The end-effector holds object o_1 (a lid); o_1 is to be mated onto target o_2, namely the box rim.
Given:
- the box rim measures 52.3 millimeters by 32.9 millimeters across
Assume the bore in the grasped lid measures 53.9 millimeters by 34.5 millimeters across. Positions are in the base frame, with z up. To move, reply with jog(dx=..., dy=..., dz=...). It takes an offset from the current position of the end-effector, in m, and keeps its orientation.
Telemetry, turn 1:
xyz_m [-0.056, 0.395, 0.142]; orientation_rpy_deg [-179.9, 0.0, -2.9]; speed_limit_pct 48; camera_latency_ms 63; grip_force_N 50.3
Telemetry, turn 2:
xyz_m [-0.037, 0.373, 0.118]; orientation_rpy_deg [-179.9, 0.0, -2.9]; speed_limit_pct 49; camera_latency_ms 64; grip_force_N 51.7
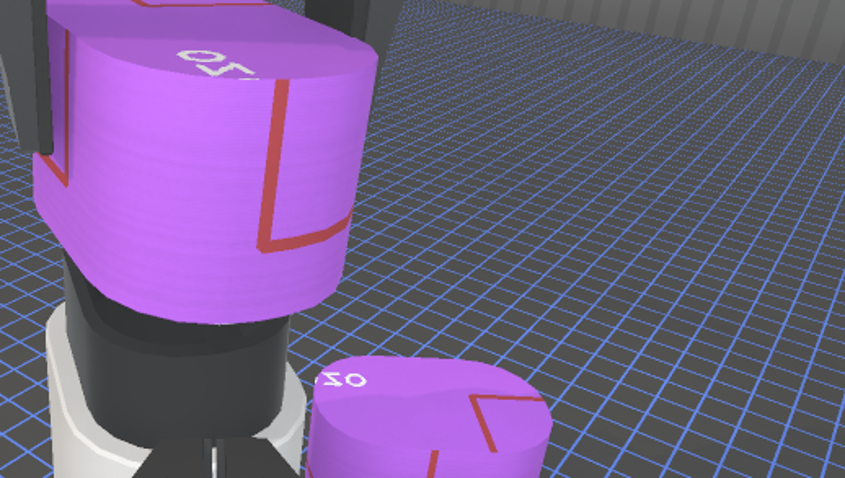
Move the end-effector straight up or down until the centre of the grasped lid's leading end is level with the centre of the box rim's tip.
jog(dx=0.000, dy=0.000, dz=-0.012)
